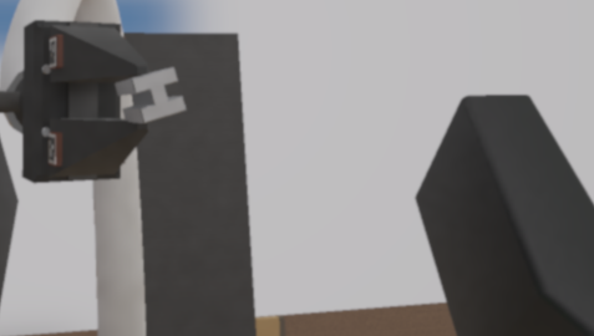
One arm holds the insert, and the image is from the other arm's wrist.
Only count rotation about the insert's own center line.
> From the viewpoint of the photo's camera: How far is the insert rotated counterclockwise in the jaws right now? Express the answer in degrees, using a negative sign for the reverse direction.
16
